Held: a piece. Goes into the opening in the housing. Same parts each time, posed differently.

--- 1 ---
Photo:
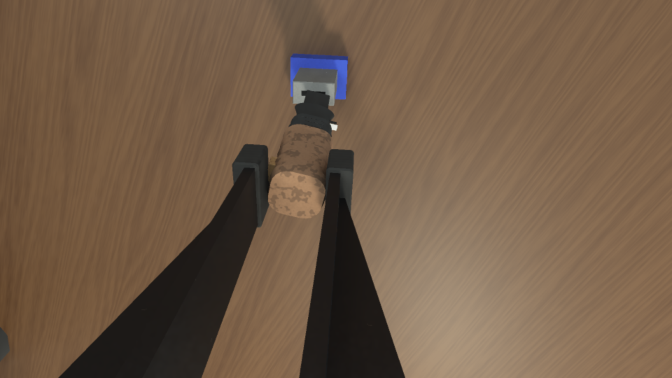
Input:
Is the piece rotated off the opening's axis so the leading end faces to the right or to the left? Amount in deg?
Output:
2.1° left
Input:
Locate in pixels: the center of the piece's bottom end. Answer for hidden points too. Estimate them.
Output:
(318, 94)
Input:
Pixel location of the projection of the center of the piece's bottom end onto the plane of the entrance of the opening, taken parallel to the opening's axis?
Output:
(318, 94)

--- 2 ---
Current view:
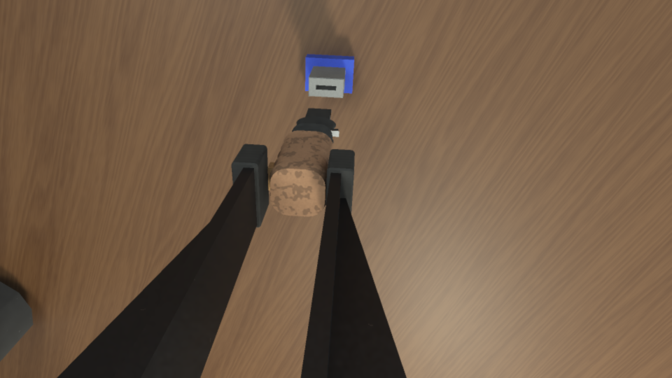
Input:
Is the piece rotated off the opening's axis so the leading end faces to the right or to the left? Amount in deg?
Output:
0.0°
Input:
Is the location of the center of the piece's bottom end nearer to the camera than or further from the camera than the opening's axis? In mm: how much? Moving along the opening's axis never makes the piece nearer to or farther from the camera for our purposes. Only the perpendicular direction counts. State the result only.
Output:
0.0 mm
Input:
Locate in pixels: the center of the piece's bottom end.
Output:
(319, 110)
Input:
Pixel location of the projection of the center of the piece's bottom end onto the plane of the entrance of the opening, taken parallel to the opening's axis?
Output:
(325, 87)
